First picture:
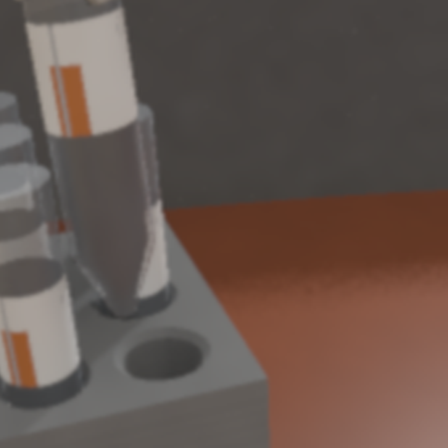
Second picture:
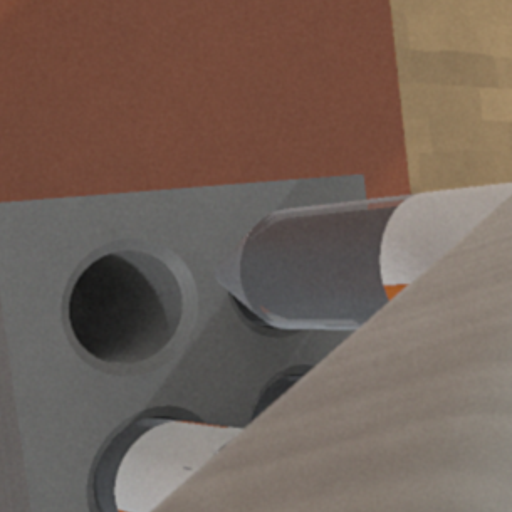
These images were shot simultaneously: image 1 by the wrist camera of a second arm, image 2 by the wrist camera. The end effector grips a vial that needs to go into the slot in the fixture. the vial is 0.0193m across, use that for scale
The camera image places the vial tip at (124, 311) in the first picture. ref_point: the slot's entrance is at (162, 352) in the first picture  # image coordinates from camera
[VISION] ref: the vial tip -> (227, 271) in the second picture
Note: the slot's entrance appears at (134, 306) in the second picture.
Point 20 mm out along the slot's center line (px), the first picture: (154, 282)
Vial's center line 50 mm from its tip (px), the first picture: (89, 108)
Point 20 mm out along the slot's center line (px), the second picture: (195, 304)
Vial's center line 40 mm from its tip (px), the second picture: (393, 263)
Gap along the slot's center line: 16 mm
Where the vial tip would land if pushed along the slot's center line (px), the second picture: (177, 275)
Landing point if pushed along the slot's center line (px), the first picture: (132, 369)
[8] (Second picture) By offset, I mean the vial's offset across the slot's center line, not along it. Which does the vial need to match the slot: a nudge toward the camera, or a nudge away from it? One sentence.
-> It needs a nudge toward the camera.
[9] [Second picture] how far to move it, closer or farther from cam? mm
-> closer, 8 mm
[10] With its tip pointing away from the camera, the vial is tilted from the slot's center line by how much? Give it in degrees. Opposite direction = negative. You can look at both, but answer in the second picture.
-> -2
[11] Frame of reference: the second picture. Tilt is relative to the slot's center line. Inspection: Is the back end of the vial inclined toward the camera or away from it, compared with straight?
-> The back end is inclined 2° away from the camera.
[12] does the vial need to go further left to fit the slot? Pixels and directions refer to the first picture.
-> no
